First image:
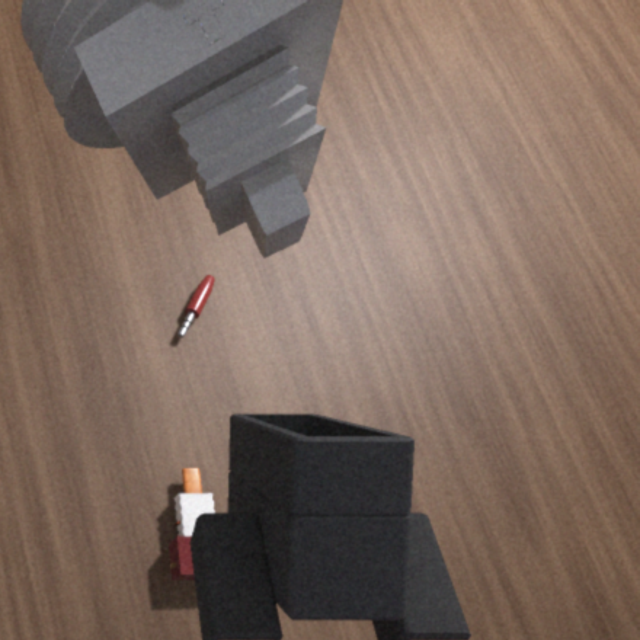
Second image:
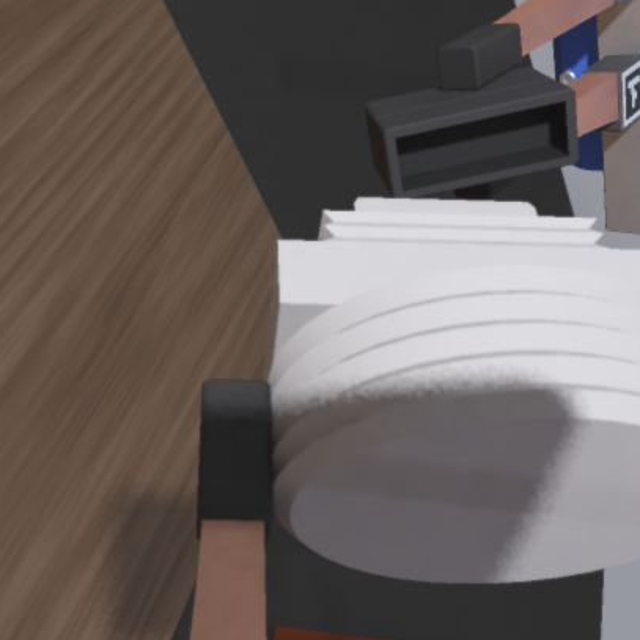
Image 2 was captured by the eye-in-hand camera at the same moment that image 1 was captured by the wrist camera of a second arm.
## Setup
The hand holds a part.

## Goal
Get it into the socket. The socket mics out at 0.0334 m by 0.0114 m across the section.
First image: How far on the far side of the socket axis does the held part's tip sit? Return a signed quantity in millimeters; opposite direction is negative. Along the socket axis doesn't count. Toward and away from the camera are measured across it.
15
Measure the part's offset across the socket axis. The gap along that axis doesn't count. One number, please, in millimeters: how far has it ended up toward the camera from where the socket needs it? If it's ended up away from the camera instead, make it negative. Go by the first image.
-15 mm
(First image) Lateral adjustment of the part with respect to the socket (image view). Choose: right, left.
Right
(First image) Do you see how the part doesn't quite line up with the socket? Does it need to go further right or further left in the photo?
It needs to go further right.
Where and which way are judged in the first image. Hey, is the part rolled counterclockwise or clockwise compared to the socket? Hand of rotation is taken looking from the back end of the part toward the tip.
clockwise
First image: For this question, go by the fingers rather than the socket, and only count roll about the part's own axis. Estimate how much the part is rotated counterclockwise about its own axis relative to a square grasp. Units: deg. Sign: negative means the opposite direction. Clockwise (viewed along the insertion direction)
0.0
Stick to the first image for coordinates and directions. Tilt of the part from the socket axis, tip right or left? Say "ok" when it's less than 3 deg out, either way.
right
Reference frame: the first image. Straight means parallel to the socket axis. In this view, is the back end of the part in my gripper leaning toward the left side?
Yes
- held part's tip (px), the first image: [284, 238]
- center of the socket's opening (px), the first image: [308, 423]
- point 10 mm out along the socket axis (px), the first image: [310, 357]
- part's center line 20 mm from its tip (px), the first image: [235, 130]
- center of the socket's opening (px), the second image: [482, 147]
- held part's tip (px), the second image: [438, 214]
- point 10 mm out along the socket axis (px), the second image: [498, 161]
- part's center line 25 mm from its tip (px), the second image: [465, 337]
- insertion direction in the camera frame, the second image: [-0.01, -0.40, 0.92]
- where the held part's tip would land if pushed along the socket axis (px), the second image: [402, 163]
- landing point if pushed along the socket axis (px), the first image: [279, 415]
